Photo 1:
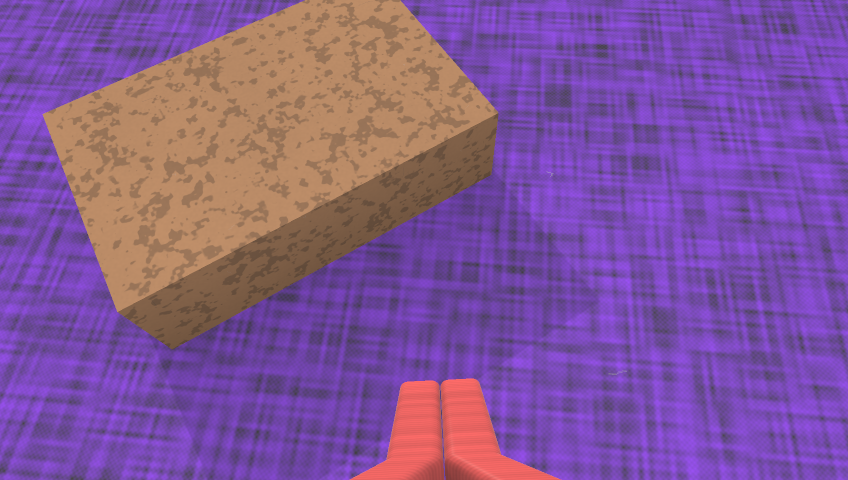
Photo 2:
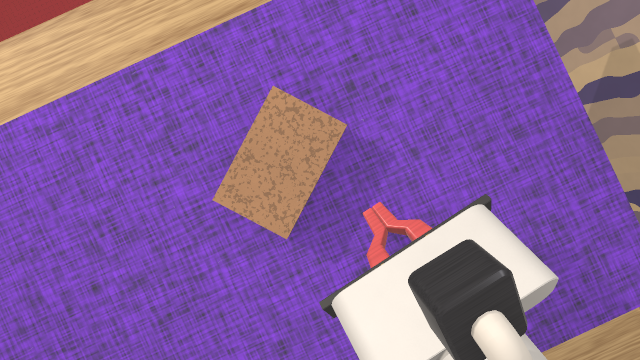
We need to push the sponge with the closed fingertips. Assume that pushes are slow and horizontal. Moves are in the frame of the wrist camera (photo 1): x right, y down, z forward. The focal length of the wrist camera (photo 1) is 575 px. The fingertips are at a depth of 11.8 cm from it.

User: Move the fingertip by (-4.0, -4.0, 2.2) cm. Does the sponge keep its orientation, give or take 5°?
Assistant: No.

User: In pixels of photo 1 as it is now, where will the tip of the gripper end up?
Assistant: (276, 212)
